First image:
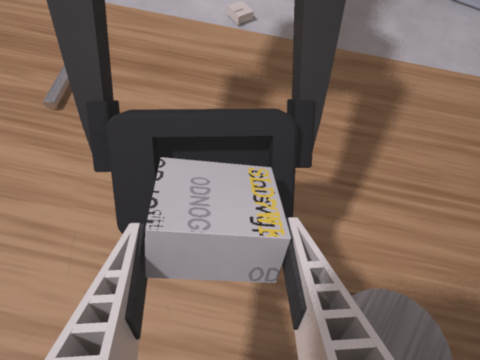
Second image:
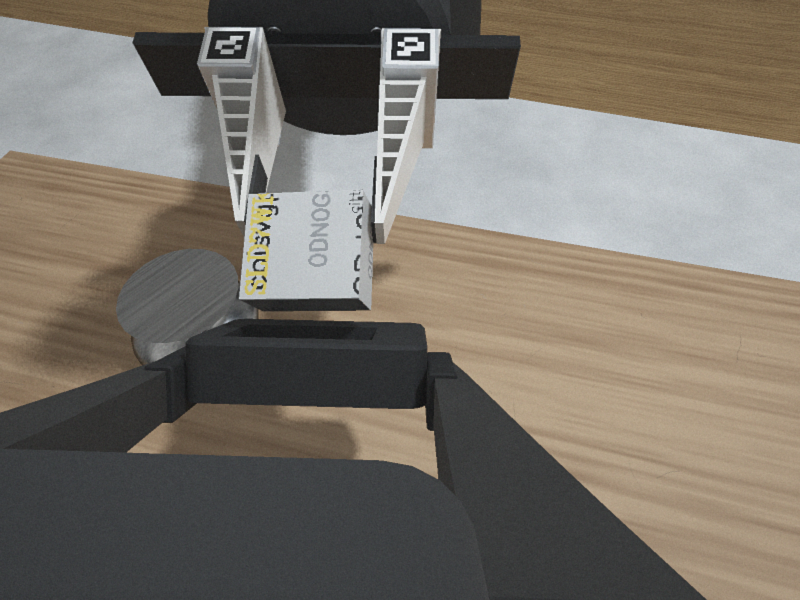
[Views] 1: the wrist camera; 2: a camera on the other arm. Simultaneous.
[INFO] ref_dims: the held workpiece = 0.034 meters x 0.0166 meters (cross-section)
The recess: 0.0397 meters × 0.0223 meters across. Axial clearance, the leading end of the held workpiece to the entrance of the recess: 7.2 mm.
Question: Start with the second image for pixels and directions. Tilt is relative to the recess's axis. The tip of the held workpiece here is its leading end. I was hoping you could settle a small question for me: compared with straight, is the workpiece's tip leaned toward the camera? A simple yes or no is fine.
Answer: Yes
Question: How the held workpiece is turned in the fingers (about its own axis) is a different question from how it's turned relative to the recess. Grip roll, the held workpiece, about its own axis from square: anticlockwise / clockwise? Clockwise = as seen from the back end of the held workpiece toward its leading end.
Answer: clockwise
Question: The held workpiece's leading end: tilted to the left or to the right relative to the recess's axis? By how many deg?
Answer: left, 3.2°
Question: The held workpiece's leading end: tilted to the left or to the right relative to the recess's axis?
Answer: left
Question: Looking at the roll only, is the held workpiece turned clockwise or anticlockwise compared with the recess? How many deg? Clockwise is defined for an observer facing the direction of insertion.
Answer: clockwise, 7.6°
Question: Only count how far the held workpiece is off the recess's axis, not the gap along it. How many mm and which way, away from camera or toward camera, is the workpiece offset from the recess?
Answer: 3 mm away from the camera.
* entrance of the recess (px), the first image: (214, 169)
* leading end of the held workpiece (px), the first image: (214, 184)
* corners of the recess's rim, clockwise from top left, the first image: (152, 137), (273, 135), (271, 198), (156, 201)
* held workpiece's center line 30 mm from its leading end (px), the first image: (216, 254)
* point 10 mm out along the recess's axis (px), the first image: (214, 177)
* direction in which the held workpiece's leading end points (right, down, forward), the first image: [-0.08, -0.57, 0.82]
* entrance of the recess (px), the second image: (305, 331)
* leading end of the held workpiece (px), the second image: (307, 305)
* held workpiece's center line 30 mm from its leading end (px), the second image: (313, 207)
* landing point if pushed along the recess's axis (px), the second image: (307, 330)
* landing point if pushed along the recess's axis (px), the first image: (214, 177)
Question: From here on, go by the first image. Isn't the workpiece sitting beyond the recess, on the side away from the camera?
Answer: Yes
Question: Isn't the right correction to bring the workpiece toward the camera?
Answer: Yes
